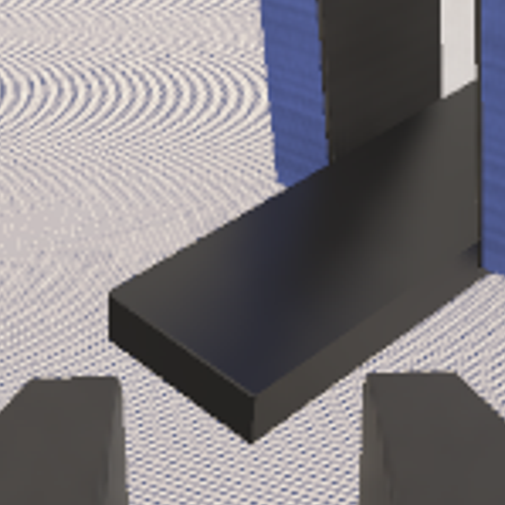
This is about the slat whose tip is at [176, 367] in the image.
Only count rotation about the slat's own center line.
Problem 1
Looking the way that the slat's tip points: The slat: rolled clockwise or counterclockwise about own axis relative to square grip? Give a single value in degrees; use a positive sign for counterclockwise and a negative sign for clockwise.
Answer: 12
